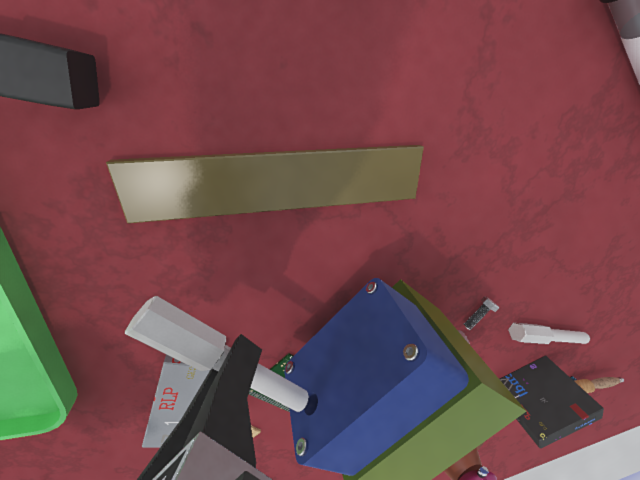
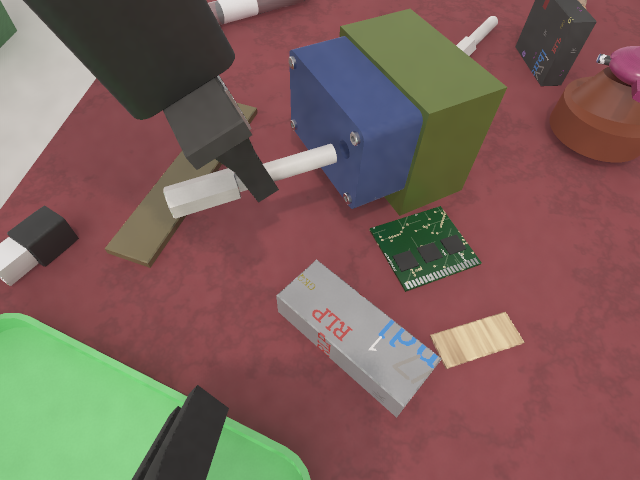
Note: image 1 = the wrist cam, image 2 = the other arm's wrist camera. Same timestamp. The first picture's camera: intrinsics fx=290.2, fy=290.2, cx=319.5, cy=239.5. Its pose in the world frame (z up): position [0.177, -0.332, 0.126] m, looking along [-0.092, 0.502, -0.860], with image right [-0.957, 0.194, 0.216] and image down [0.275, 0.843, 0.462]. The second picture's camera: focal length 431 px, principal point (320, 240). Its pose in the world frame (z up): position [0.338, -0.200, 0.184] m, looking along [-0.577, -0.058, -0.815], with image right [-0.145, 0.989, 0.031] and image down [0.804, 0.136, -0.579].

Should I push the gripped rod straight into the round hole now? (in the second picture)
No. Tilt the gripped rod's rear end 2.1 deg toward the bottom of the picture and 6.0 deg toward the viewer, pivoting on its tip. Then push it straight in.
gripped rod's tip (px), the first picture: (300, 400)
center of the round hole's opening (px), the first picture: (310, 403)
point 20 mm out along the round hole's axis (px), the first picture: (275, 391)
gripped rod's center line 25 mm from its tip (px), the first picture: (257, 377)
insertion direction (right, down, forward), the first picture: [0.72, 0.52, 0.46]
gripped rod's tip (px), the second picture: (333, 153)
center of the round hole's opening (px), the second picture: (344, 149)
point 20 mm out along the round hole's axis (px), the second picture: (305, 162)
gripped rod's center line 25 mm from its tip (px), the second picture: (281, 168)
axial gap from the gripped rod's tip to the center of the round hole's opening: 6 mm
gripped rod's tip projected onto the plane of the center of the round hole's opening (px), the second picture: (344, 149)
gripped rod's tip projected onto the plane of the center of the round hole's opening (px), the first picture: (310, 404)
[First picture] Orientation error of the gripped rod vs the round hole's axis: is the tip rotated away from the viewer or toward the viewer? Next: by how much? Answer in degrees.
2.0 deg away
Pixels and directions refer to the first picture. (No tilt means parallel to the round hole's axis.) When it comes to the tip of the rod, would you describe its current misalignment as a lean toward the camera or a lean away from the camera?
Away
